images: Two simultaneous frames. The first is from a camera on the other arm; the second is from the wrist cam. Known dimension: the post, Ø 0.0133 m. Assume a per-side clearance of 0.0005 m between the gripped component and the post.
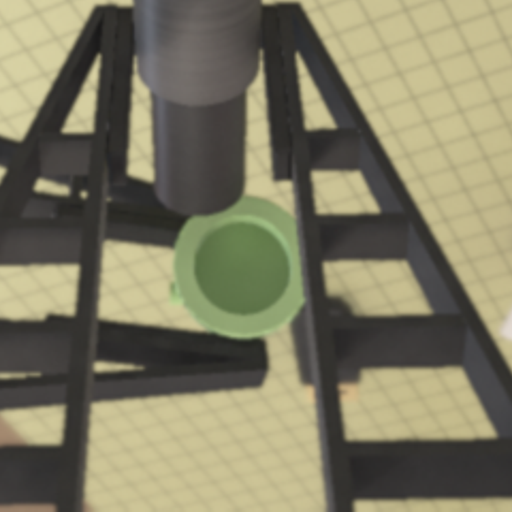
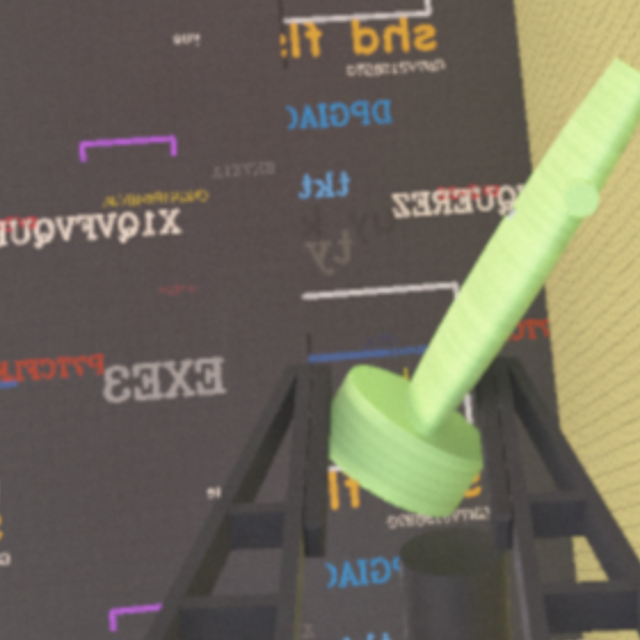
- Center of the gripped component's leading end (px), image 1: (242, 264)
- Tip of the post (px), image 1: (199, 182)
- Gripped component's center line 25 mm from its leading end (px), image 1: (240, 281)
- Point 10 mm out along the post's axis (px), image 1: (200, 229)
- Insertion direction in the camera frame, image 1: [-0.01, -0.79, -0.62]
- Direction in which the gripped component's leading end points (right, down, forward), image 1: [-0.02, -0.30, -0.95]
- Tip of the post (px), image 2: (452, 551)
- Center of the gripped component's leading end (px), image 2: (385, 468)
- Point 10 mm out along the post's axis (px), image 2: (447, 476)
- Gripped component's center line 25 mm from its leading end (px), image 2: (490, 302)
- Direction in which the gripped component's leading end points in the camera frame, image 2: [-0.52, 0.82, 0.24]
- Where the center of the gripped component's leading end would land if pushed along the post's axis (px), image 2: (390, 534)
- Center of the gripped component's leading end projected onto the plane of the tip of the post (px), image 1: (243, 221)
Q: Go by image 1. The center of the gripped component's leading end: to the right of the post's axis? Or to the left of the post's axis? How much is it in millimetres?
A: 6.2 mm right
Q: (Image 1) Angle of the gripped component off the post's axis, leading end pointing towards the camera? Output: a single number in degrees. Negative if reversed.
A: +35
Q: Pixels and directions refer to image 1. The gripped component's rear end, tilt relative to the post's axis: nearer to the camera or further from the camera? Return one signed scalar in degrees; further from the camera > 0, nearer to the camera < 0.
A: +35
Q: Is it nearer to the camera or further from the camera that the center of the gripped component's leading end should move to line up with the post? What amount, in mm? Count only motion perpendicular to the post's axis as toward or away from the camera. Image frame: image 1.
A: 7.5 mm further
